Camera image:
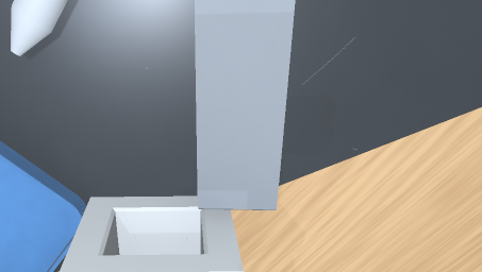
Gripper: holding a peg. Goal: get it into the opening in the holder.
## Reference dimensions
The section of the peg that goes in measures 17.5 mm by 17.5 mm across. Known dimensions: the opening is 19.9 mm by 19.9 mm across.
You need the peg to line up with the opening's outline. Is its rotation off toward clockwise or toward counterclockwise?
It's off toward clockwise.
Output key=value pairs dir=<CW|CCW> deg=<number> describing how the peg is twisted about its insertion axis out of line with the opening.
dir=CW deg=6
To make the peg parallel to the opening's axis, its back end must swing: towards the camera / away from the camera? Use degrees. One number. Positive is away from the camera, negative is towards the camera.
1
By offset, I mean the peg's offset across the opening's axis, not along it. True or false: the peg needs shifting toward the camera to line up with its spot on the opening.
True
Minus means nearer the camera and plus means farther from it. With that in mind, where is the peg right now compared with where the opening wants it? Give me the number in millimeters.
+15 mm
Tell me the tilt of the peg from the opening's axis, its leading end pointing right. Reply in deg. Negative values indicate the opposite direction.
1
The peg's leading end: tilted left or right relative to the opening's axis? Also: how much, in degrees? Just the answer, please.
right, 1 degree
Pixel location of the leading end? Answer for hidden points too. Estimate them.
(236, 194)
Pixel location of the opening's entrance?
(155, 228)
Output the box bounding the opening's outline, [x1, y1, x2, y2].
[101, 208, 204, 253]
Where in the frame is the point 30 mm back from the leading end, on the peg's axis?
(241, 58)
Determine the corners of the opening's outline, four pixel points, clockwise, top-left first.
(114, 209), (200, 208), (204, 252), (101, 253)
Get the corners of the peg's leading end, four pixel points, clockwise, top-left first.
(202, 179), (271, 180), (276, 211), (197, 209)
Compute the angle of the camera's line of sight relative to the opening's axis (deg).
62 degrees
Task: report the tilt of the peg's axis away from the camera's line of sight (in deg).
65 degrees
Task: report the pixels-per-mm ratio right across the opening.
4.7
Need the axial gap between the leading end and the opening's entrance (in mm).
1 mm
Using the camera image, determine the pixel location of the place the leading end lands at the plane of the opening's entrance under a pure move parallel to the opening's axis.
(236, 199)
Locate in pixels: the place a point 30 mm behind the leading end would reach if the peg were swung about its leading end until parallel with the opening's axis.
(244, 58)
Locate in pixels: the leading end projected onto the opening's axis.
(155, 222)
